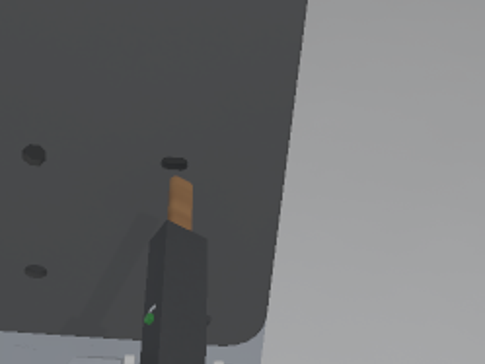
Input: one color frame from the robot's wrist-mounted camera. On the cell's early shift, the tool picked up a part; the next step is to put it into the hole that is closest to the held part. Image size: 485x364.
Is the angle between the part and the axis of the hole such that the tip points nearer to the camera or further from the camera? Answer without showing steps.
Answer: Nearer

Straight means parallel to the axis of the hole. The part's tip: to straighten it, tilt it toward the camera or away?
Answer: Away, by 9°.

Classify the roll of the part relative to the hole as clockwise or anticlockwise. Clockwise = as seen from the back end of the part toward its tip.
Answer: Clockwise

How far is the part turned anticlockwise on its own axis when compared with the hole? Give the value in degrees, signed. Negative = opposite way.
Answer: -29

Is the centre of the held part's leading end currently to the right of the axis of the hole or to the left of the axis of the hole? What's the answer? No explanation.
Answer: Right

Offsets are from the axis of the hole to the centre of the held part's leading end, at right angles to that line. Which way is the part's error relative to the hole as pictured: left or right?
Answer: Right

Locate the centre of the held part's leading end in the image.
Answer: (181, 183)

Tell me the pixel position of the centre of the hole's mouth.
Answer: (174, 163)

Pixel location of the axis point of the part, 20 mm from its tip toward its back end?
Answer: (176, 277)

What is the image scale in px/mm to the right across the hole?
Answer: 6.7

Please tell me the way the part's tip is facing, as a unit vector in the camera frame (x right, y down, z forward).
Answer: [0.07, -0.65, 0.76]

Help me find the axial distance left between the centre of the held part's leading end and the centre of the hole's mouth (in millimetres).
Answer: 6

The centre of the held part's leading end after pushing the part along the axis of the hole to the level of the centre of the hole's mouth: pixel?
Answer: (182, 163)

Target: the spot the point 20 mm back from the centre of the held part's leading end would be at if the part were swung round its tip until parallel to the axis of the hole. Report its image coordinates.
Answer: (178, 258)
